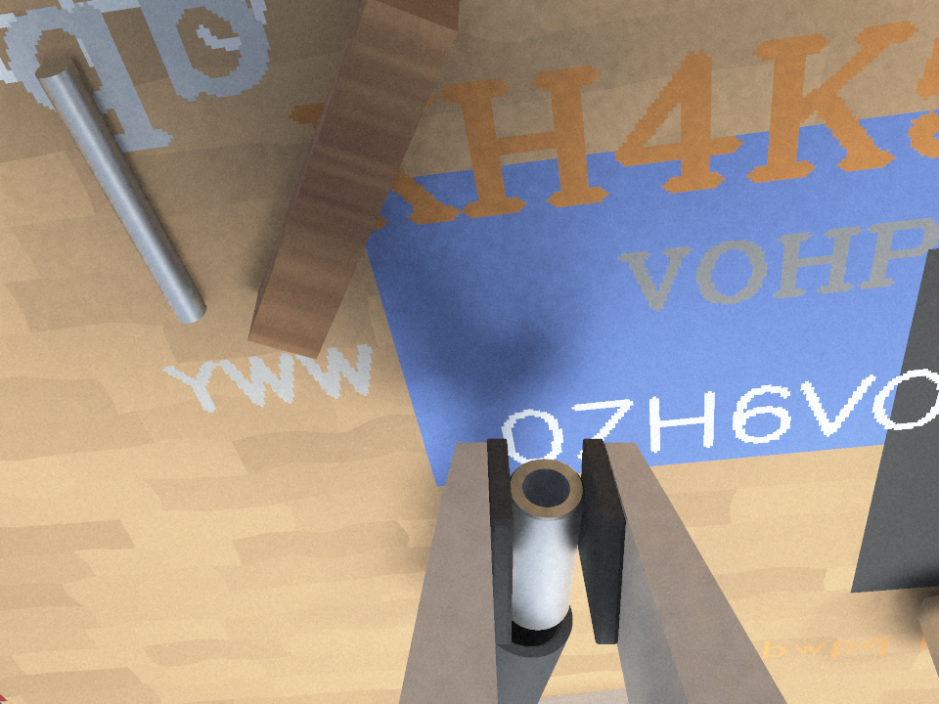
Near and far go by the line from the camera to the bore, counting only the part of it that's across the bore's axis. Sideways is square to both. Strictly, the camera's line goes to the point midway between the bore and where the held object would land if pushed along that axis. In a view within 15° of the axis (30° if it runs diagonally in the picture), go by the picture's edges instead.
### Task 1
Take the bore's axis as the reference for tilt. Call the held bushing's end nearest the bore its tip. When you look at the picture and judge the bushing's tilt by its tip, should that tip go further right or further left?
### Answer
The tip should go further left.
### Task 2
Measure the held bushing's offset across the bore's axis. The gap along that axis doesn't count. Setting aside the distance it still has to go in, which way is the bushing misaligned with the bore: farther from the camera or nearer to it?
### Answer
Farther
